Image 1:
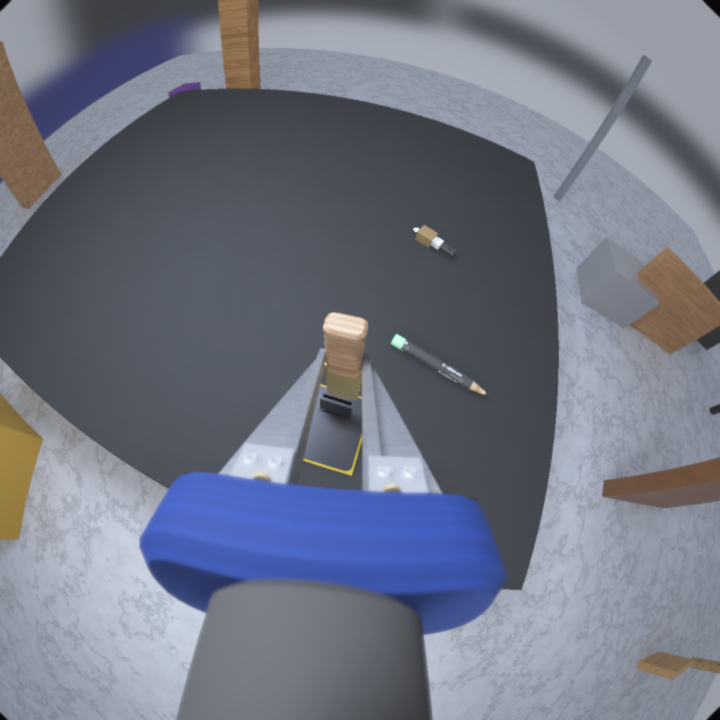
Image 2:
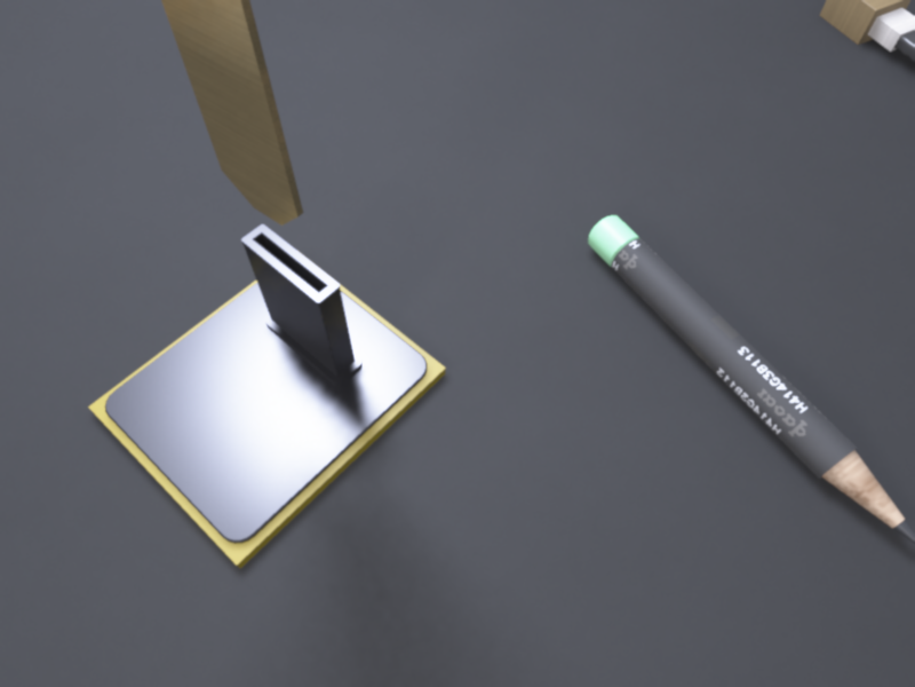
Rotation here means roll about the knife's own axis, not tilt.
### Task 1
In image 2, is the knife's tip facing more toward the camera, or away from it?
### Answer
Away

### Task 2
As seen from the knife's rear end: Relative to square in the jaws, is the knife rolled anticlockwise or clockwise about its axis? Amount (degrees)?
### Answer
9° clockwise

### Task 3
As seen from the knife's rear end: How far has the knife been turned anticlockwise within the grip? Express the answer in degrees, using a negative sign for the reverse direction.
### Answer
-9

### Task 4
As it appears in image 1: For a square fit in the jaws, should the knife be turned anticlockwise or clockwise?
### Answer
Anticlockwise

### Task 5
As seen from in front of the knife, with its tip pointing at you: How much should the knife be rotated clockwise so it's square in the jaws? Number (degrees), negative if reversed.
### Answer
9
